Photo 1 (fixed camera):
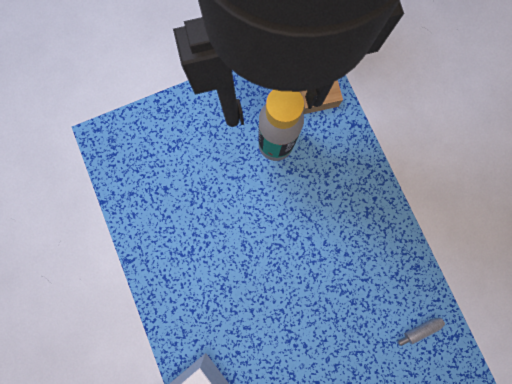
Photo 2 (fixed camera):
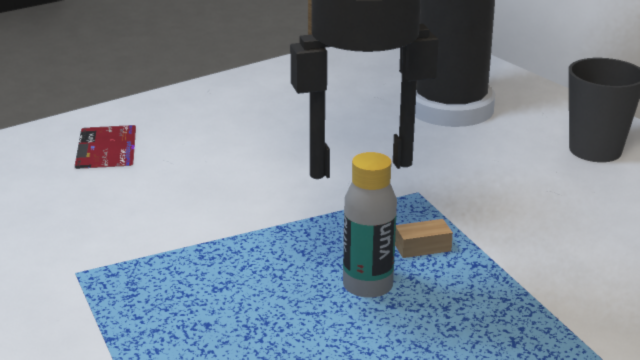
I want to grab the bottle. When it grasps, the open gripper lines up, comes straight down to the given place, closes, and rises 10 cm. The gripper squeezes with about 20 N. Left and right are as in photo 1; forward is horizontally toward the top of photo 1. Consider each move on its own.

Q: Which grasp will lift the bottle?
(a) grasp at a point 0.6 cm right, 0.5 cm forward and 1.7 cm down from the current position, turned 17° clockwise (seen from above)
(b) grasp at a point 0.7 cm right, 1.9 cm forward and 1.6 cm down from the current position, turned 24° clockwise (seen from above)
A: (a)
